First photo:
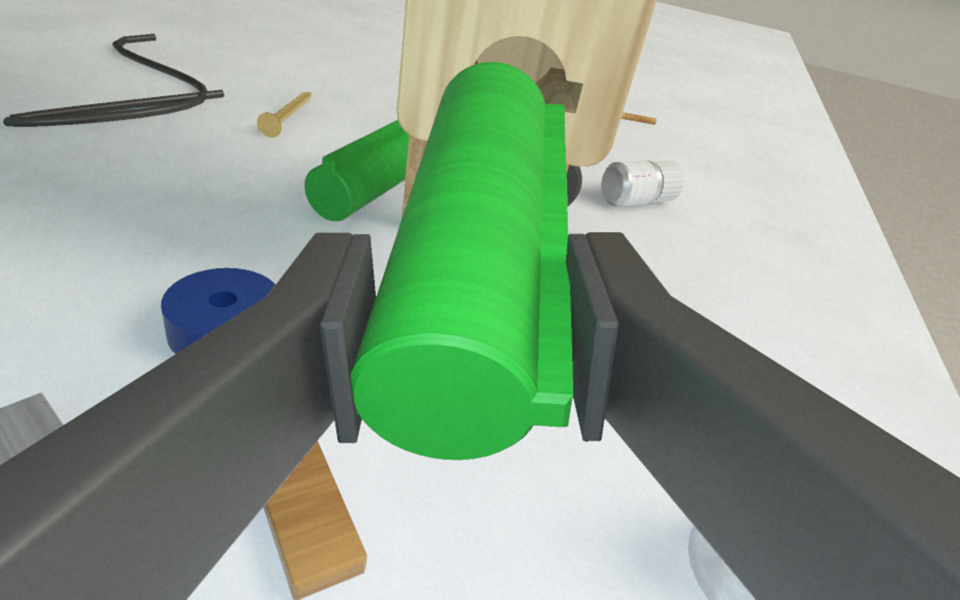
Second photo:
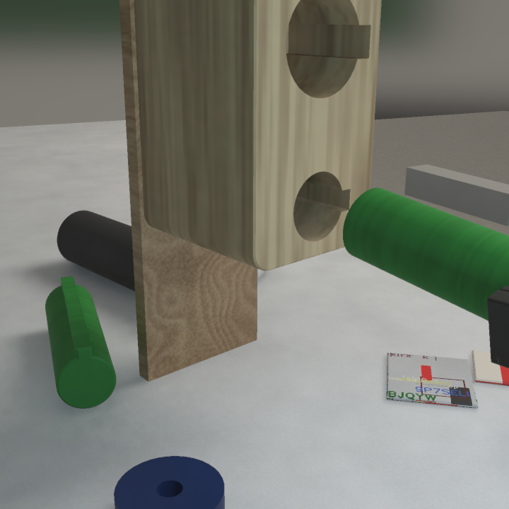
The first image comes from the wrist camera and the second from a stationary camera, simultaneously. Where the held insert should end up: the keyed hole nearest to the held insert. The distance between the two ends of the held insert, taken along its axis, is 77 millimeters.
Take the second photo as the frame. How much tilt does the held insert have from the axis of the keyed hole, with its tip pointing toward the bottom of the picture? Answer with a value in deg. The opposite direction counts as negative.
-6
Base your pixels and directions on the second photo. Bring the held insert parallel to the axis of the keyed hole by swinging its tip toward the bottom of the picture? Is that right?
yes
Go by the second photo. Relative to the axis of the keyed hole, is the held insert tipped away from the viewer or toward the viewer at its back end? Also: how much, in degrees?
0°
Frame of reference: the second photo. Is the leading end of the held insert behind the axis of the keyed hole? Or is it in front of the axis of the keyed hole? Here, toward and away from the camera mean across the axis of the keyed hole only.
in front
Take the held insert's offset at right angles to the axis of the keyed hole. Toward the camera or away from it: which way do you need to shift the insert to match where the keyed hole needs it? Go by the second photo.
Away
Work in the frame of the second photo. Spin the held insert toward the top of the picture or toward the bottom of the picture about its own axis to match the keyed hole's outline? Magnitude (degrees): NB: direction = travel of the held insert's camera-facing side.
up, 9°
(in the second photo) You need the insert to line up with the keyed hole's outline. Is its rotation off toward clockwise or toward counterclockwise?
It's off toward counterclockwise.
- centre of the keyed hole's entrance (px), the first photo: [517, 87]
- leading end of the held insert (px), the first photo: [492, 113]
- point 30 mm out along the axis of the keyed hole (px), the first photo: [519, 133]
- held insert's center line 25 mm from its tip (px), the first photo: [482, 174]
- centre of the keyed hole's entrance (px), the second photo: [318, 206]
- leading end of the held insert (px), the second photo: [366, 222]
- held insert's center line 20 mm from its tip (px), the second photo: [419, 244]
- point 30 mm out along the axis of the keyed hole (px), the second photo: [391, 226]
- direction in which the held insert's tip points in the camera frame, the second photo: [-0.63, -0.35, 0.69]
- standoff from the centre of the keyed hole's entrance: 25.1 mm
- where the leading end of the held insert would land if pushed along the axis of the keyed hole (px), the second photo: [306, 205]
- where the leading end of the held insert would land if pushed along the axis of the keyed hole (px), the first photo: [494, 77]
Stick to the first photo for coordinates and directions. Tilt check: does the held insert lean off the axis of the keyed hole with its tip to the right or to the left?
right
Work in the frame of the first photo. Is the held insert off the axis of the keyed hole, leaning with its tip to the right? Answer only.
yes
